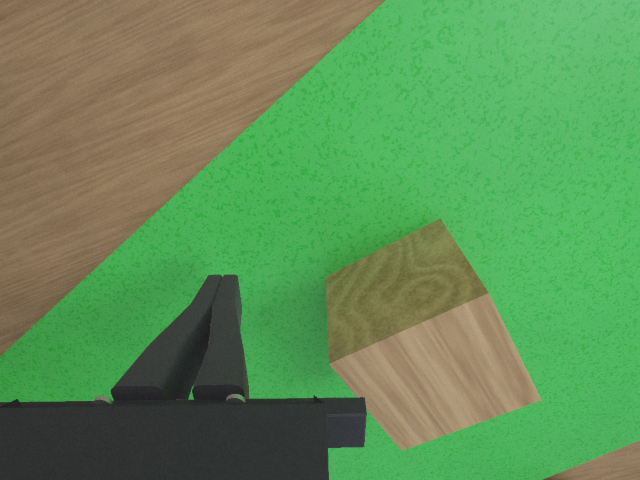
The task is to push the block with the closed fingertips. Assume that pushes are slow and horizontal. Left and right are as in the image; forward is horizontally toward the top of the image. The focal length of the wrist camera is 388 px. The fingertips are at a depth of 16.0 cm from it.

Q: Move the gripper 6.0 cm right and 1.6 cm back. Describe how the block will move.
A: It slides along with almost no turn.
